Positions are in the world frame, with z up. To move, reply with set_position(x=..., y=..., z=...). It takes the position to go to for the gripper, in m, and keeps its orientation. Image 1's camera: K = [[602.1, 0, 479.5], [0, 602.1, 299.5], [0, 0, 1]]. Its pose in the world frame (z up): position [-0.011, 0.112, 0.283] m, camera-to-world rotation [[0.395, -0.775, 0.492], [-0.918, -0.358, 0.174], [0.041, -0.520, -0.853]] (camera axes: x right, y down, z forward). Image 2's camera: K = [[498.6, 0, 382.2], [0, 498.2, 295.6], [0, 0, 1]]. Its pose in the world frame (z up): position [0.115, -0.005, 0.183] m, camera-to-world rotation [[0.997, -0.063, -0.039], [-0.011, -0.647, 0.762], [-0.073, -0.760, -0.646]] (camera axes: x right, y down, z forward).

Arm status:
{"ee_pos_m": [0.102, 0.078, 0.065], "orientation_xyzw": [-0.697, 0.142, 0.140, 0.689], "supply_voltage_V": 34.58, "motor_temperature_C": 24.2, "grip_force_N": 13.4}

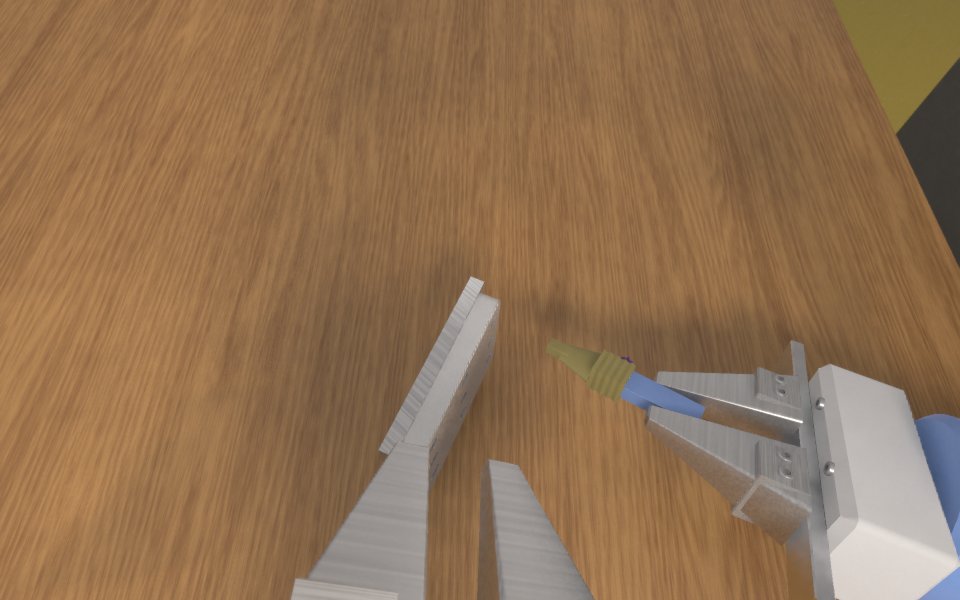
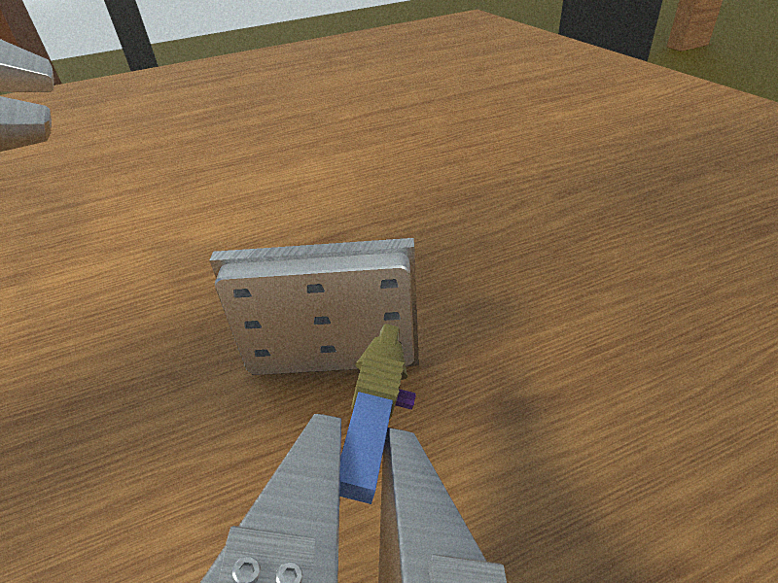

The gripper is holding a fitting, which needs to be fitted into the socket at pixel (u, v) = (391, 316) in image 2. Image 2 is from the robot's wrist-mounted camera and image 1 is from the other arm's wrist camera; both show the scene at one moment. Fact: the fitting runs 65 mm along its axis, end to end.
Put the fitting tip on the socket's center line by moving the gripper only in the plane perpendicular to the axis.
set_position(x=0.102, y=0.078, z=0.048)
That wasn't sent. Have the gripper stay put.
set_position(x=0.102, y=0.078, z=0.065)
